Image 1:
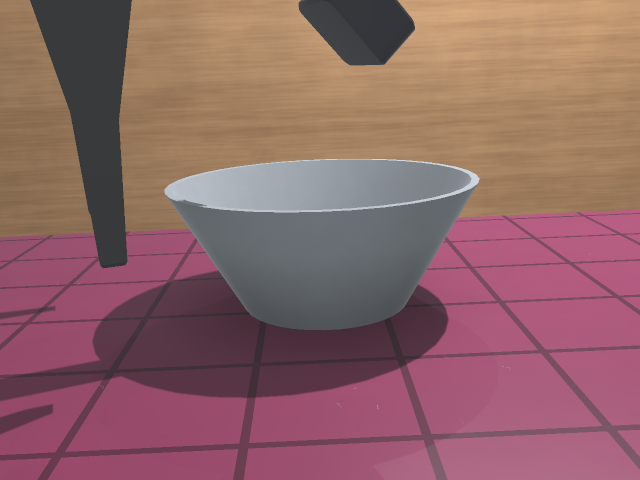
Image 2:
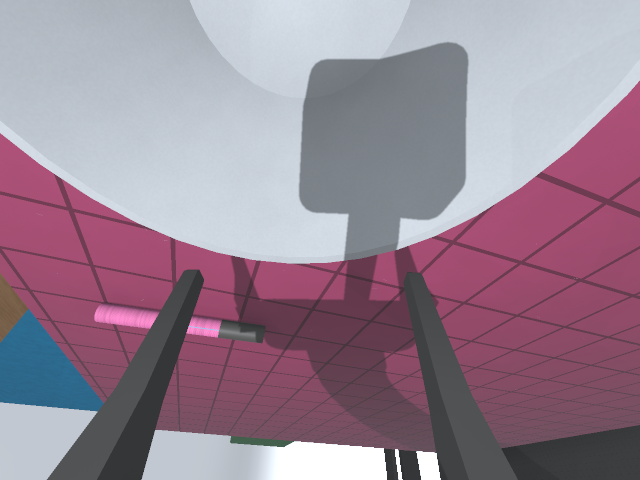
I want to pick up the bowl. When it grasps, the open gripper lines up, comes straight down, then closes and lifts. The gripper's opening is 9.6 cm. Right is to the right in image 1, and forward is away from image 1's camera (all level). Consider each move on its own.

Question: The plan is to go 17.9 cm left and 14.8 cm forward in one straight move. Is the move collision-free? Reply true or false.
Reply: true

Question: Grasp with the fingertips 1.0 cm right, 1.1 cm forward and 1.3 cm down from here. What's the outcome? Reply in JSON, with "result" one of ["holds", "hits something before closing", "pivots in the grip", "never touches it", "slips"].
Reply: {"result": "never touches it"}

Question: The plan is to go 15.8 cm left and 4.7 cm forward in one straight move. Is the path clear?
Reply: Yes.

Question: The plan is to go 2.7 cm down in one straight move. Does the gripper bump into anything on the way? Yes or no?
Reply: No
